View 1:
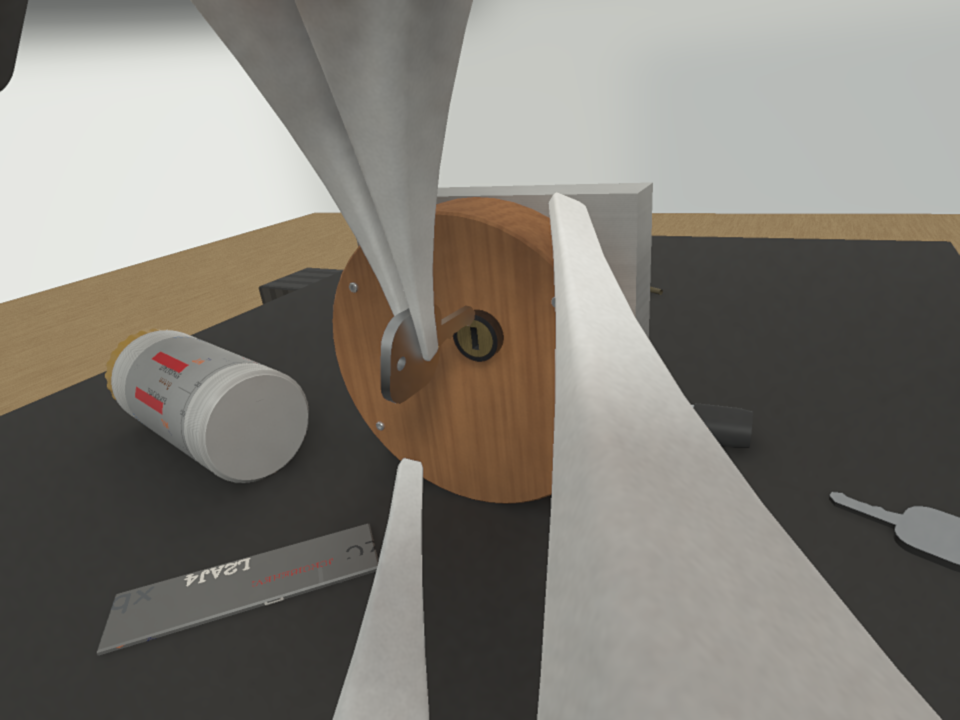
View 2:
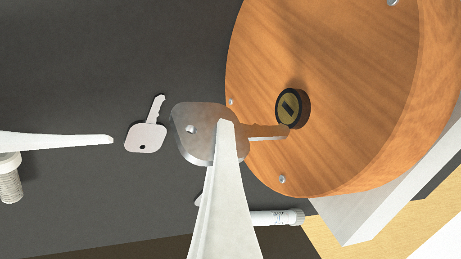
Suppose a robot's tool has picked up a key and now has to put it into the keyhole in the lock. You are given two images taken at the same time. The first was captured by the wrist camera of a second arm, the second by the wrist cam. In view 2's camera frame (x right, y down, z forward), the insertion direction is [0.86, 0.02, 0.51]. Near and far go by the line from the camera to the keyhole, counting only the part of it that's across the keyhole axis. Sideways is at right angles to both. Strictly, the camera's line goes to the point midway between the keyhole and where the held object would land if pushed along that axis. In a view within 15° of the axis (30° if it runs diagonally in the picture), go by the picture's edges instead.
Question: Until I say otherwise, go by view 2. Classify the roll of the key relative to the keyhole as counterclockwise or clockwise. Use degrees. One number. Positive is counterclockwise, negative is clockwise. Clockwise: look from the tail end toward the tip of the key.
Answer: -10
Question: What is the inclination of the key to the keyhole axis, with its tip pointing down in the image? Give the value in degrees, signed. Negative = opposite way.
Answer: -2
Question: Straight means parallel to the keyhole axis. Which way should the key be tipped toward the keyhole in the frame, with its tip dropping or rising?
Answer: dropping
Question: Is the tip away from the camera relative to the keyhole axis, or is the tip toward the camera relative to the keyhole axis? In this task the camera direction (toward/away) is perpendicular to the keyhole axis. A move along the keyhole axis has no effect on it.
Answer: toward
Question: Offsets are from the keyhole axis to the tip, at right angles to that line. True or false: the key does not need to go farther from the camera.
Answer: False
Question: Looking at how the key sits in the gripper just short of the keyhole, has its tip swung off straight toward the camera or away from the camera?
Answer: Its tip has swung 2° away from the camera.
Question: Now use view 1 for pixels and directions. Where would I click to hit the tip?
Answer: (471, 314)
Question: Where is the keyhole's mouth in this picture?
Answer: (474, 338)
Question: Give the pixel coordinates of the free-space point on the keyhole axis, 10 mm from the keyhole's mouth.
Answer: (460, 349)
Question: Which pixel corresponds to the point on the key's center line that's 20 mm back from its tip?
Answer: (441, 333)
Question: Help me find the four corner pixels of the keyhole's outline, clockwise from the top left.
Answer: (469, 326), (477, 327), (479, 350), (472, 349)
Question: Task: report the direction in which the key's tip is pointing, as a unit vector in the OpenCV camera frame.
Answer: [0.44, -0.37, 0.82]
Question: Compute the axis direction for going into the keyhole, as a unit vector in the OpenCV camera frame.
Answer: [0.45, -0.41, 0.79]
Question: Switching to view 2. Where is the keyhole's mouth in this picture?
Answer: (287, 108)
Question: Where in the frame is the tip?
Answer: (287, 129)
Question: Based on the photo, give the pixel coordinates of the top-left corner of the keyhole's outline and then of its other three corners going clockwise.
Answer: (284, 100), (294, 111), (291, 117), (281, 105)
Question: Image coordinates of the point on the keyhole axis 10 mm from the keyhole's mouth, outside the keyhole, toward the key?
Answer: (269, 107)
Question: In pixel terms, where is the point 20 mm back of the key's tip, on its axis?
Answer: (247, 130)
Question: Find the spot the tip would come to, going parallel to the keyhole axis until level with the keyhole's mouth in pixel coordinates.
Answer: (297, 130)
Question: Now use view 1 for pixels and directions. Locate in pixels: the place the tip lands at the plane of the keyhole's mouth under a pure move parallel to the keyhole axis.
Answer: (479, 309)
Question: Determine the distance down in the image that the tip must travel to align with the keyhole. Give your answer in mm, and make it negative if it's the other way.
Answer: 7.1
